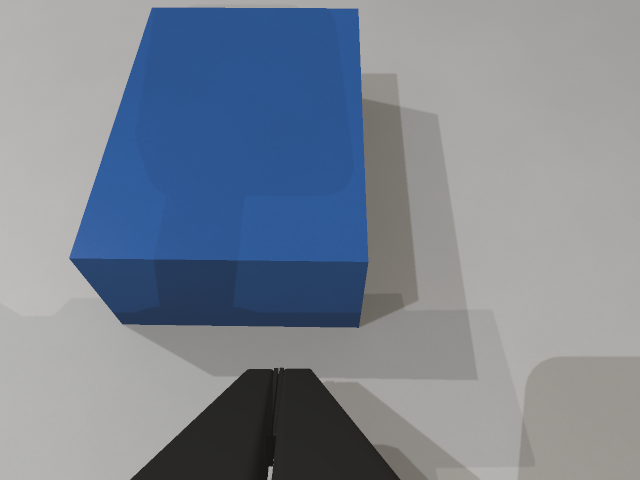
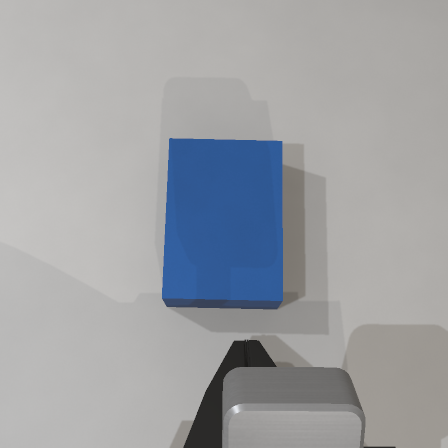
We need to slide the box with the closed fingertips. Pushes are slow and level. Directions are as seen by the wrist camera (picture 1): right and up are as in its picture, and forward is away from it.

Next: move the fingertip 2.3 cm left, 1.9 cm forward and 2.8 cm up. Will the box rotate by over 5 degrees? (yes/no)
yes

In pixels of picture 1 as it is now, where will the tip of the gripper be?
(186, 235)

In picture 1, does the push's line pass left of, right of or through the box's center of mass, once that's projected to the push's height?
Left of it
